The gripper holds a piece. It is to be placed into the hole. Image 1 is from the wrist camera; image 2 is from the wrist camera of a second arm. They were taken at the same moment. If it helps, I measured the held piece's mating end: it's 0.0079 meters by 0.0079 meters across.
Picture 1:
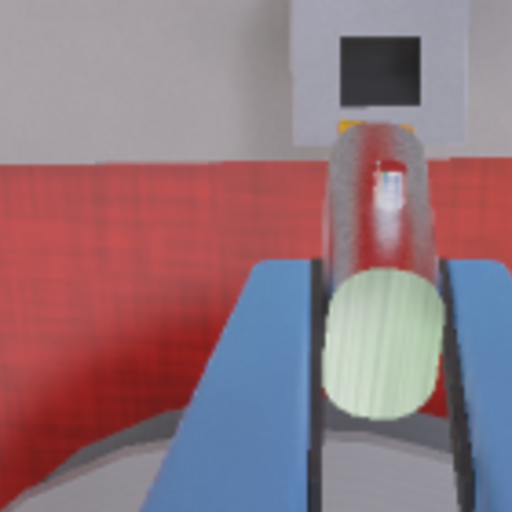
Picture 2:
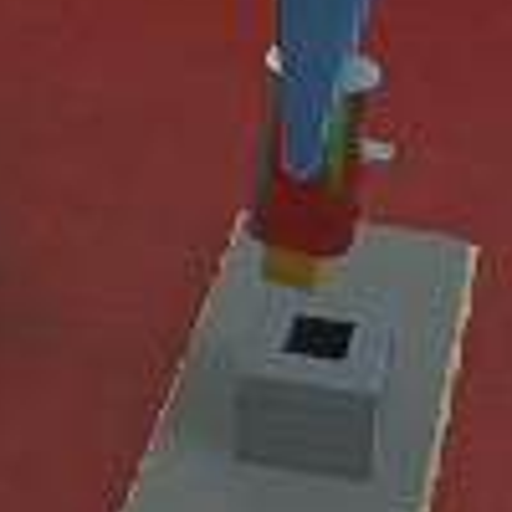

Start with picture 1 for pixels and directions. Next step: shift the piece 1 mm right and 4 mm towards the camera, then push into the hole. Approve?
Not yet. Swing the piece's tail end 4.4° away from the camera, pivoting on its tip. Roll it 6.2° counterclockwise, as seen from its tail end. Then make that move, and slide it straight in.

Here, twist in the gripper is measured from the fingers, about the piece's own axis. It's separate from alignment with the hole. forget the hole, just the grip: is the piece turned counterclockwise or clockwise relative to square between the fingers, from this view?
clockwise

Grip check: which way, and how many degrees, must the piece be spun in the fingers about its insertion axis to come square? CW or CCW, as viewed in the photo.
CCW 5.5°

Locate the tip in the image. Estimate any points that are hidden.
(372, 153)

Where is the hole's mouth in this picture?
(380, 71)

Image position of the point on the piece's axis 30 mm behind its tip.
(381, 317)

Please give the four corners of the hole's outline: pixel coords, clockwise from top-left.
(339, 37), (420, 35), (419, 106), (340, 107)

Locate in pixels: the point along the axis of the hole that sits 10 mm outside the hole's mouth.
(383, 119)

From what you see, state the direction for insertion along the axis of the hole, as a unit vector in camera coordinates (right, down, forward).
[-0.01, -0.38, 0.93]

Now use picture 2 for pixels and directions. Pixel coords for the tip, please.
(294, 272)

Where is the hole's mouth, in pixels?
(319, 337)

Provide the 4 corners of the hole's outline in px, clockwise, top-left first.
(294, 314), (355, 323), (344, 361), (282, 352)

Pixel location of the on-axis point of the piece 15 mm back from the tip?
(306, 185)

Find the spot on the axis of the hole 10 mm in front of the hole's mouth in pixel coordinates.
(322, 282)

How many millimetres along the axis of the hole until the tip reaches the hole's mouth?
10 mm

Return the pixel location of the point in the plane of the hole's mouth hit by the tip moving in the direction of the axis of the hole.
(292, 328)

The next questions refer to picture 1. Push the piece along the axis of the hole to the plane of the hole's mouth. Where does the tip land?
(369, 104)

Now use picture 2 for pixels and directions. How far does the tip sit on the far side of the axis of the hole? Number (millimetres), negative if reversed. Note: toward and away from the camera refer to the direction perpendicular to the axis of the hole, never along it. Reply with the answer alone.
2

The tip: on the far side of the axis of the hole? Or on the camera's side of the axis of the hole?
far side
